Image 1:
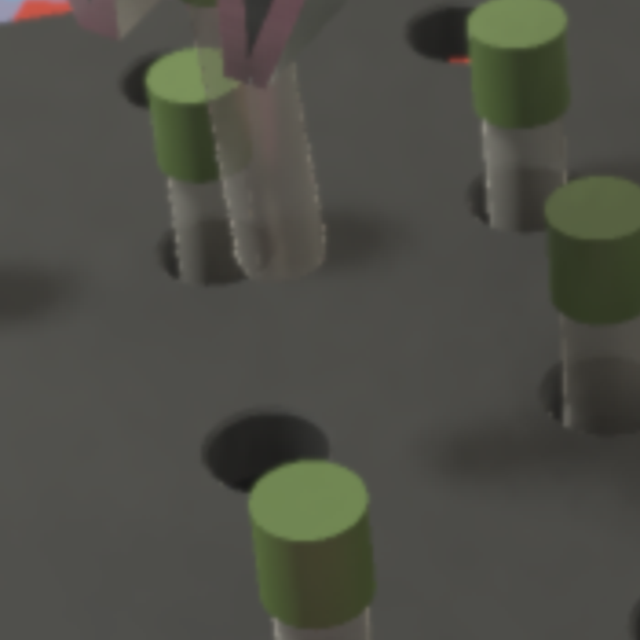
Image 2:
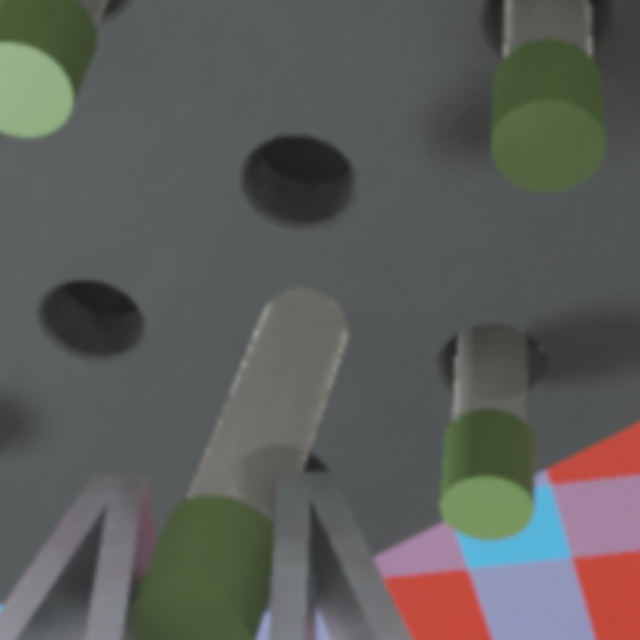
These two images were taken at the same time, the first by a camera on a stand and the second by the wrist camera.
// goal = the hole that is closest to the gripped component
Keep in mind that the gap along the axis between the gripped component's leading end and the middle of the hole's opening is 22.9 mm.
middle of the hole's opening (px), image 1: (267, 449)
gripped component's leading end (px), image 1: (283, 261)
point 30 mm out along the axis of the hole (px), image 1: (237, 195)
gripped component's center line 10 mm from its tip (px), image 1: (266, 167)
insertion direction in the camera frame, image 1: [0.13, 0.84, 0.52]
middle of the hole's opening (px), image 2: (300, 183)
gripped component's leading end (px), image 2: (307, 319)
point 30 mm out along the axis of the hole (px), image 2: (261, 377)
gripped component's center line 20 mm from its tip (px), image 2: (253, 464)
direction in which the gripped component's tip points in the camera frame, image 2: [0.21, -0.55, 0.81]
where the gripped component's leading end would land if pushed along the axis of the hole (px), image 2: (332, 176)
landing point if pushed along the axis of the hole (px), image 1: (304, 453)

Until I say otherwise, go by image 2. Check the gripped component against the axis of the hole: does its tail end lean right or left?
left

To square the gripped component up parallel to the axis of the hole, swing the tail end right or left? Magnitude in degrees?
7° right

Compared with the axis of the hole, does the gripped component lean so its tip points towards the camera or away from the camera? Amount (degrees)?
2° away

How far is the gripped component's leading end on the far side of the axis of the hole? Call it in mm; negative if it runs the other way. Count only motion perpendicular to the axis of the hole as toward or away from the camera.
-1.7

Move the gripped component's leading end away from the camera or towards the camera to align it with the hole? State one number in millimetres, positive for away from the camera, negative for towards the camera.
1.7

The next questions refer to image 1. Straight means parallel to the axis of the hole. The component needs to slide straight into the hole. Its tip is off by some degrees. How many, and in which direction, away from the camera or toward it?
6 degrees, toward the camera.

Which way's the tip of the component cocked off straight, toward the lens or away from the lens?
Toward

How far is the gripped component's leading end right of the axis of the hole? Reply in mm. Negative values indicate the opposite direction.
3.5

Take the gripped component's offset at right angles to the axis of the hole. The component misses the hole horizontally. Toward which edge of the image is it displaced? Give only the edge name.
right
